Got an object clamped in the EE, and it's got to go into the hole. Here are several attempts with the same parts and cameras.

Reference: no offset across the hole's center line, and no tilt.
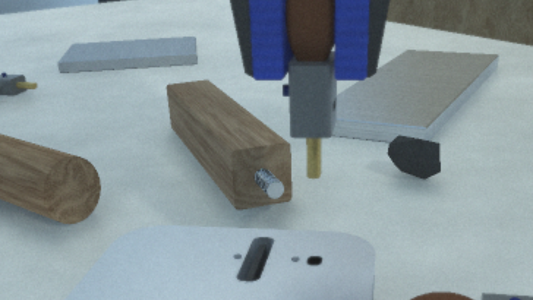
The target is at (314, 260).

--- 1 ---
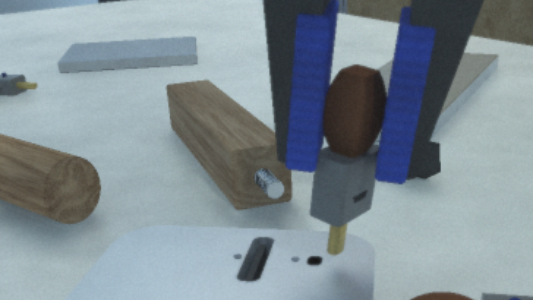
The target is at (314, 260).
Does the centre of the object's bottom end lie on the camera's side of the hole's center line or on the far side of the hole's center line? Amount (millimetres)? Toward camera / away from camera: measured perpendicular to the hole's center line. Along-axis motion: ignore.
2.9 mm to the camera's side

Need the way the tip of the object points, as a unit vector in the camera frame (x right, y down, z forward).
[-0.06, 0.79, 0.61]

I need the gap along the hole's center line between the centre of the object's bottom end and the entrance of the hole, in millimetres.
4.1

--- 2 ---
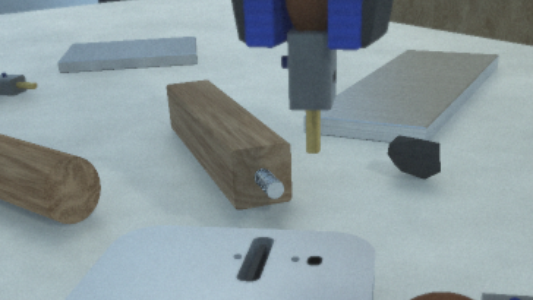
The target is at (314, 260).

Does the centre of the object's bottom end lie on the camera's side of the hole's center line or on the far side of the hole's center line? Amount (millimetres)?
0.1 mm to the camera's side

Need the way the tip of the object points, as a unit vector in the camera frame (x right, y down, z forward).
[0.04, 0.84, 0.55]

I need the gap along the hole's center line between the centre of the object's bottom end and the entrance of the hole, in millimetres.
27.3

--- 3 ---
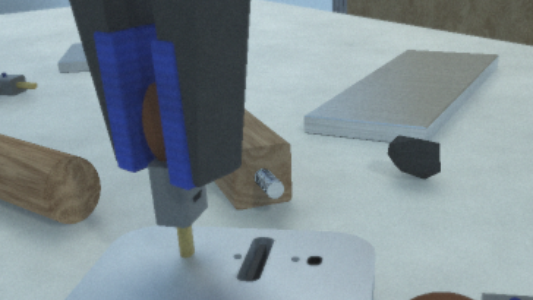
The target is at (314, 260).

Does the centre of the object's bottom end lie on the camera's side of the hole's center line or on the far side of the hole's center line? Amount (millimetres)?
7.6 mm to the far side

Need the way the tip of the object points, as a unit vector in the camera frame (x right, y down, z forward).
[0.04, 0.84, 0.55]

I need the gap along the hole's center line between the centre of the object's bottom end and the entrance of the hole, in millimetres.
0.2

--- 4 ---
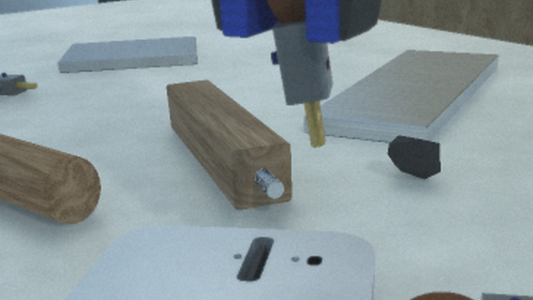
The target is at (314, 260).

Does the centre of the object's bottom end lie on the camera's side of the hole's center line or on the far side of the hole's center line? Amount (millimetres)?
3.3 mm to the camera's side

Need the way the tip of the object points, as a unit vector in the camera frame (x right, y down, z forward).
[0.19, 0.83, 0.52]

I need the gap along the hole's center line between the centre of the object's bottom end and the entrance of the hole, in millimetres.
29.8

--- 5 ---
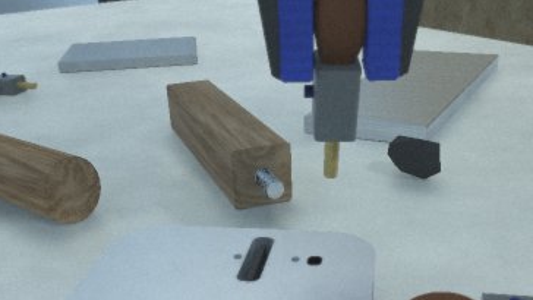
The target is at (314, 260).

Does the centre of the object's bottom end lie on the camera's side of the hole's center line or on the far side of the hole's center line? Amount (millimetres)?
0.4 mm to the camera's side

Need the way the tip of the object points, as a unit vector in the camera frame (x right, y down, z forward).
[0.00, 0.77, 0.63]

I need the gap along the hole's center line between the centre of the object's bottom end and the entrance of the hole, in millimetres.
22.0

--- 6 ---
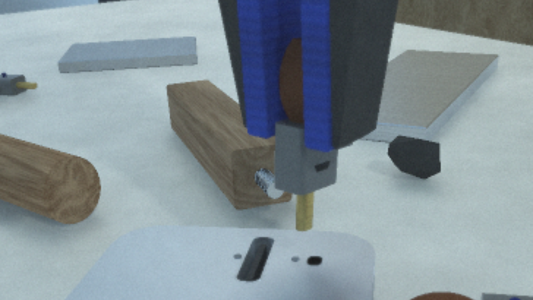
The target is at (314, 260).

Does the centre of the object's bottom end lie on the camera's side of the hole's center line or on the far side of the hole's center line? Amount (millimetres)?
0.3 mm to the far side

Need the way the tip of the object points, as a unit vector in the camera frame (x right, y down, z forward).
[-0.02, 0.87, 0.49]

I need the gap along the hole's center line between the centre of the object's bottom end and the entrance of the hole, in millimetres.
8.5

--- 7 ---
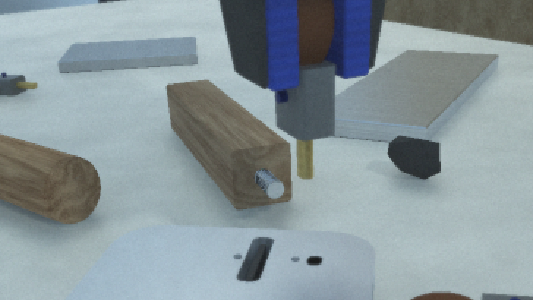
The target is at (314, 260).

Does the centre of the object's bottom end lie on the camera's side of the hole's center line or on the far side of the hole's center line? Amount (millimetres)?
2.8 mm to the far side

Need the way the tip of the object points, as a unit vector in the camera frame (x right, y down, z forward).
[0.04, 0.84, 0.55]

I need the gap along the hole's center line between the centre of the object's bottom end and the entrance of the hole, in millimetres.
20.4
